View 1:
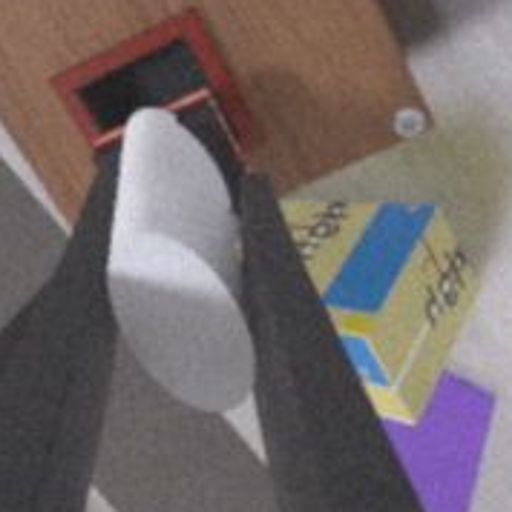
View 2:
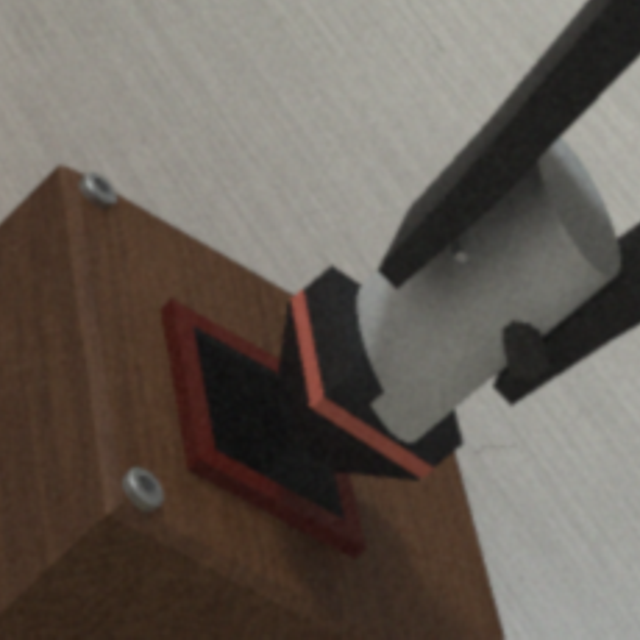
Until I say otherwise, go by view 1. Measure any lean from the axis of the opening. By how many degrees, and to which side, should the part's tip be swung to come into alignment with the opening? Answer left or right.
2 degrees, right

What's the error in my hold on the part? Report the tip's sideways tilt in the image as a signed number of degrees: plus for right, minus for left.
-2°

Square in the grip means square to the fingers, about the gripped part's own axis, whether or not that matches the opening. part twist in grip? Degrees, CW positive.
-26°

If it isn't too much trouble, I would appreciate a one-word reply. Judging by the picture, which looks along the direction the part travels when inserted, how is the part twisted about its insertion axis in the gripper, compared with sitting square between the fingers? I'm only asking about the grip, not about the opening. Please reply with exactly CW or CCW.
CCW

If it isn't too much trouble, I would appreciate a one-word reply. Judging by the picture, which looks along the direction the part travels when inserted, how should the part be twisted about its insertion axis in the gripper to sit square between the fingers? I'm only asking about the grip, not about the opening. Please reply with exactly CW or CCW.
CW

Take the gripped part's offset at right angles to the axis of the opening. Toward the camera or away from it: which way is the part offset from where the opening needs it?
Away

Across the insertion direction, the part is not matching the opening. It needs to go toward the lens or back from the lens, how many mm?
Toward the lens, 3.2 mm.

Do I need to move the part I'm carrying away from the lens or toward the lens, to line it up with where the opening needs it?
I need to move it toward the lens.

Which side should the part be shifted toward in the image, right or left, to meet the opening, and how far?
Left, 4.6 mm

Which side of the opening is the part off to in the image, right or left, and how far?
Right, 4.6 mm

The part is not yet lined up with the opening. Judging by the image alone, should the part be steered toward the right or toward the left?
Toward the left
